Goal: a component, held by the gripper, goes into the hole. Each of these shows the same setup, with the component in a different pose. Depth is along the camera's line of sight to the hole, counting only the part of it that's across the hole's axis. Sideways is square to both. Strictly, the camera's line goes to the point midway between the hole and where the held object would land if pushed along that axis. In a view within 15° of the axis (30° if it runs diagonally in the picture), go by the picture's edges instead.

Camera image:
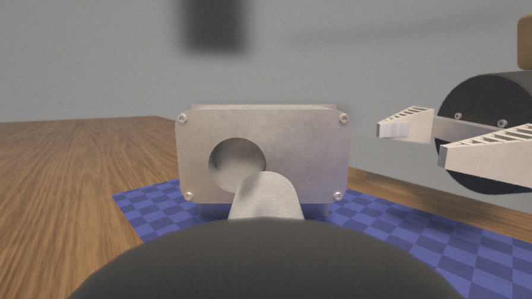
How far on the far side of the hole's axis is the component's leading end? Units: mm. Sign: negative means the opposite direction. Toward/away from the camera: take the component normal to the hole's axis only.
+9
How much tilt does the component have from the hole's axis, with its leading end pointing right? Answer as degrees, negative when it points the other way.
0
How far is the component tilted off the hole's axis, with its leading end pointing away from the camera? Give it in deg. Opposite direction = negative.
0
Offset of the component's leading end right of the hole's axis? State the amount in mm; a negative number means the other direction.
+21
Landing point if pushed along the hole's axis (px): (266, 184)
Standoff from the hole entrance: 24 mm

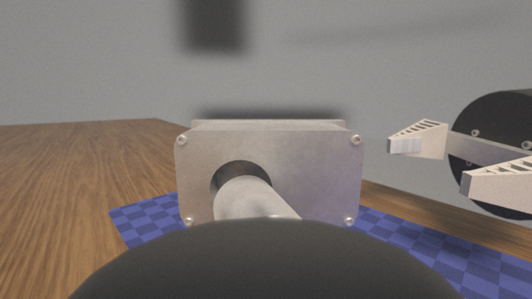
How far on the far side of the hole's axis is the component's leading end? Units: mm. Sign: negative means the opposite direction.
+3
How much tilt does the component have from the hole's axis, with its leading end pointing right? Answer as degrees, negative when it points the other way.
-15
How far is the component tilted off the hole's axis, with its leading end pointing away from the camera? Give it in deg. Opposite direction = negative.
+7
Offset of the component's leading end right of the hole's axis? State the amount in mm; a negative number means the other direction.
+4
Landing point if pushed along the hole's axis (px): (246, 196)
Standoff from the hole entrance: 12 mm

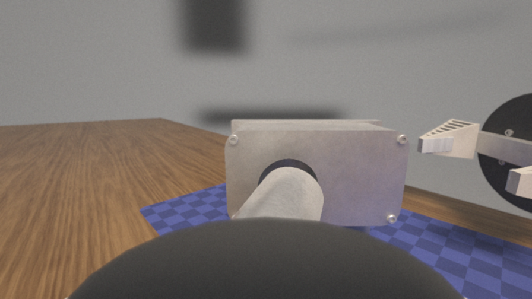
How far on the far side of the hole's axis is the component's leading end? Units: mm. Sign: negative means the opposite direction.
-2
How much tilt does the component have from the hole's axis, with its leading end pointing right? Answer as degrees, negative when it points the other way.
+21
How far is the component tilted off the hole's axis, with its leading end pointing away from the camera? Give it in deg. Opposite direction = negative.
-1
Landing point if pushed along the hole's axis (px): (288, 184)
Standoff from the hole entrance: 17 mm

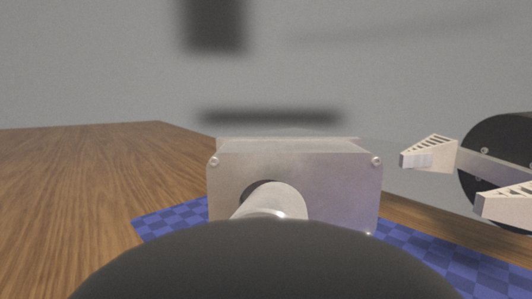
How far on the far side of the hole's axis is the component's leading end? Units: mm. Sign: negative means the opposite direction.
-6
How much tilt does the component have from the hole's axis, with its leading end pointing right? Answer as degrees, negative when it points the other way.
+7
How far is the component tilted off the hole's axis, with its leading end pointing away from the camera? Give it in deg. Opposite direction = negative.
+11
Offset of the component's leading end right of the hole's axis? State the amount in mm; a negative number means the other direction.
+5
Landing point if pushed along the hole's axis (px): (274, 198)
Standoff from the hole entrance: 18 mm

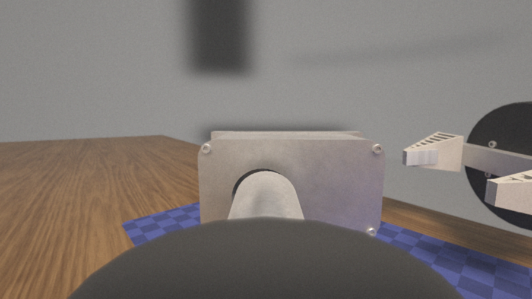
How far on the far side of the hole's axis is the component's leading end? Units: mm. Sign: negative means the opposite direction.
-3
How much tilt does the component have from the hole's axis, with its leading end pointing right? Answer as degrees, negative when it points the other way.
-1
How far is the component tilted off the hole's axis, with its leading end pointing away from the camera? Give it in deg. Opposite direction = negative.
-4
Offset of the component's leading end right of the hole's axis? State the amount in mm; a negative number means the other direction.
+2
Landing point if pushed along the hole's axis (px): (266, 194)
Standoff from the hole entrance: 10 mm

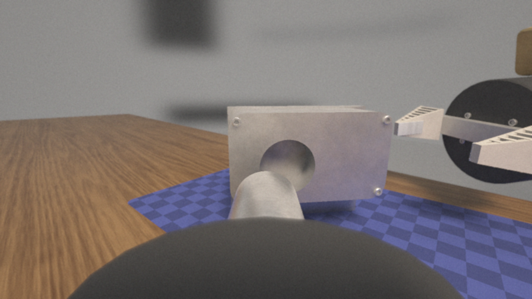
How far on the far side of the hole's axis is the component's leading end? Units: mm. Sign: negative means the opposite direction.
+2
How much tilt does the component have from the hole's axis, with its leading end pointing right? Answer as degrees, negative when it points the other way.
+6
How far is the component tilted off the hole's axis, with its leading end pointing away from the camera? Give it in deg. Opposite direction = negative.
+4
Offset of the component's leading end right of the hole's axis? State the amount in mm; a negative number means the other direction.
-21
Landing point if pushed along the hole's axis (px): (261, 183)
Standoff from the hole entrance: 26 mm

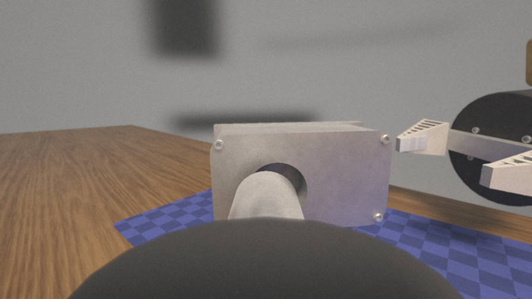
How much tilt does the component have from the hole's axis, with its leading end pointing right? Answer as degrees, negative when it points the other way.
+6
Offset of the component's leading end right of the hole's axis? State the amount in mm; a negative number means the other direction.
-8
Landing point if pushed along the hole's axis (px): (264, 193)
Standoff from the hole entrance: 10 mm

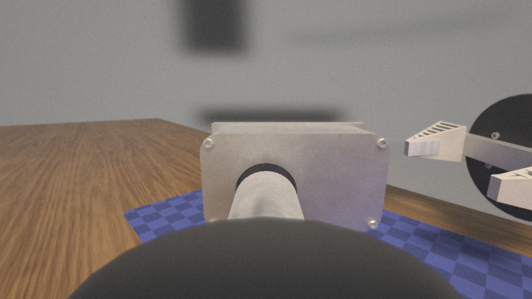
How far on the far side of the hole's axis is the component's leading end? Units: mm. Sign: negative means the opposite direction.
0
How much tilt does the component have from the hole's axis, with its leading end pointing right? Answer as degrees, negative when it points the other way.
0
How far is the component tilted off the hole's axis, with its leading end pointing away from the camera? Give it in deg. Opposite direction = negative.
0
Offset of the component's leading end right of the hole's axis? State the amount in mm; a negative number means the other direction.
0
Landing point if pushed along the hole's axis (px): (265, 193)
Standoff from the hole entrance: 11 mm
